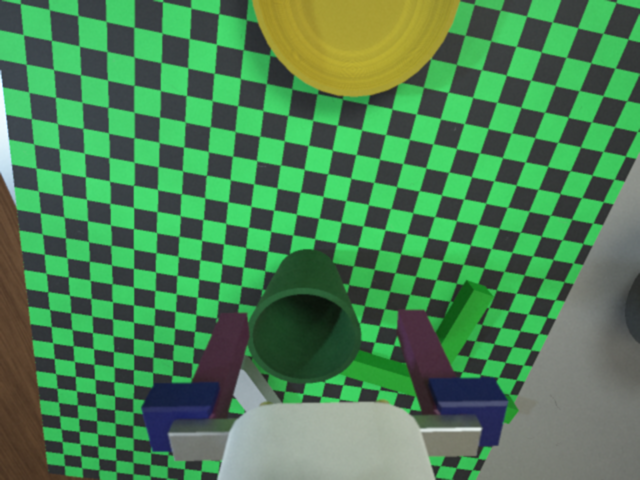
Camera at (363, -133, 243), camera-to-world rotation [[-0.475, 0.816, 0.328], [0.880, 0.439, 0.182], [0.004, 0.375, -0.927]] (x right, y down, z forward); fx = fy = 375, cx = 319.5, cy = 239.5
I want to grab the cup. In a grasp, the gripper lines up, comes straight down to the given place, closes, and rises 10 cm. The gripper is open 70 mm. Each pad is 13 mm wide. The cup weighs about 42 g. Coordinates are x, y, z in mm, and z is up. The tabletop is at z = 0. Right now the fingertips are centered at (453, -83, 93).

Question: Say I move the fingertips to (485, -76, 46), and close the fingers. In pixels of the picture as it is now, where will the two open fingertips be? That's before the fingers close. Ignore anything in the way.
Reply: (249, 322) and (362, 319)

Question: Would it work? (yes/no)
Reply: yes

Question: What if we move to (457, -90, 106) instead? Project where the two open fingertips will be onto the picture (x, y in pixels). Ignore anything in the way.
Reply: (223, 339) and (382, 336)

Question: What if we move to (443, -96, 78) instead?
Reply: (238, 280) and (379, 277)
